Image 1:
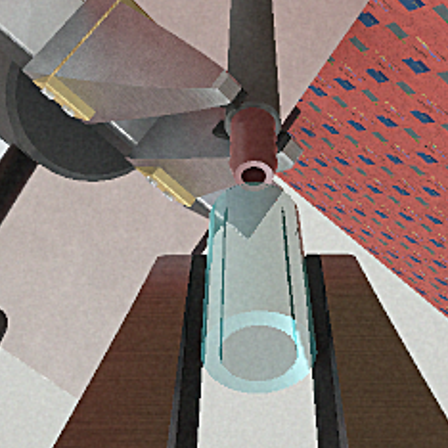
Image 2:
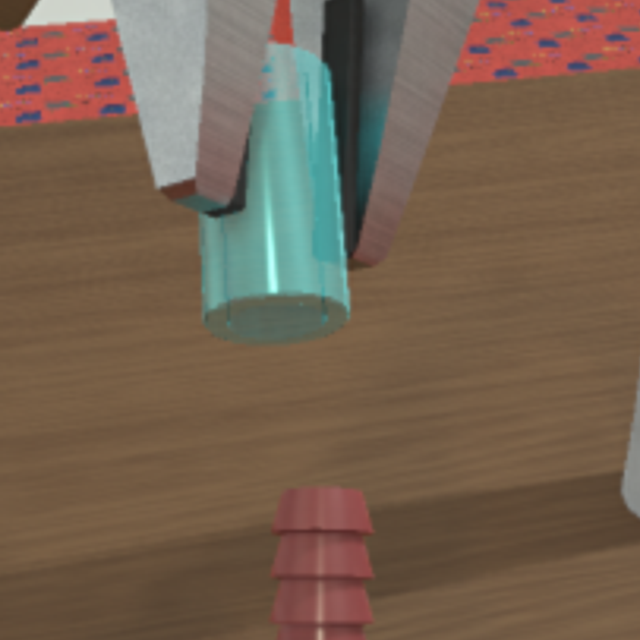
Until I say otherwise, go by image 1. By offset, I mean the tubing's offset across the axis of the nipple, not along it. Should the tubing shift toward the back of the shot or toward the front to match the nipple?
Toward the back
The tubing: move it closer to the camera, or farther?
Farther
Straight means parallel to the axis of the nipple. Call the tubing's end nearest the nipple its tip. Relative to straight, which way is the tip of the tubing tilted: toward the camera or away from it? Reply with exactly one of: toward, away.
away
